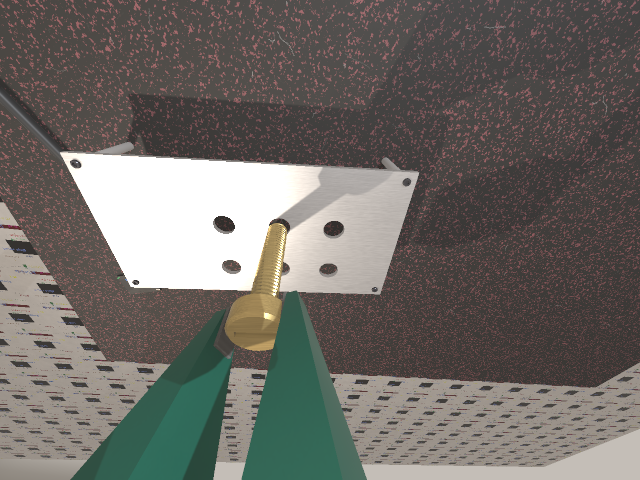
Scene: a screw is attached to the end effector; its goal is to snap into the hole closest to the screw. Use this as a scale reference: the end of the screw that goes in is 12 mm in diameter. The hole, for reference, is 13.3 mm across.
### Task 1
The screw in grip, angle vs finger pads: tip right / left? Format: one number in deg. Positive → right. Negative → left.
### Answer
0
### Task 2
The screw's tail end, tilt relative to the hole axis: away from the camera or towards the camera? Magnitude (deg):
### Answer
0°
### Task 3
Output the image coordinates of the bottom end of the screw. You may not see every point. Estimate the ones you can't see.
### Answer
(277, 231)
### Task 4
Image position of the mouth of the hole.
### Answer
(279, 227)
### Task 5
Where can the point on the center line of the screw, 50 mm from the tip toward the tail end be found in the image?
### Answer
(264, 293)
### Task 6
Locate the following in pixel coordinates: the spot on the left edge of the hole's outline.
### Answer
(268, 225)
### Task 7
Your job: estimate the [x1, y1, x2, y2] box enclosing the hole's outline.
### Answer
[268, 218, 290, 236]
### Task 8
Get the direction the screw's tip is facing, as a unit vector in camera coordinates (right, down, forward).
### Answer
[-0.02, -0.55, 0.83]
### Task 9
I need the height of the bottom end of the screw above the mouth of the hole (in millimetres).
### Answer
3 mm
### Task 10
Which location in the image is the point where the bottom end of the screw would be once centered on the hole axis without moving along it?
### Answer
(278, 230)
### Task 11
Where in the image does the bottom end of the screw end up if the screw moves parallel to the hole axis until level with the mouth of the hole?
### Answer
(278, 228)
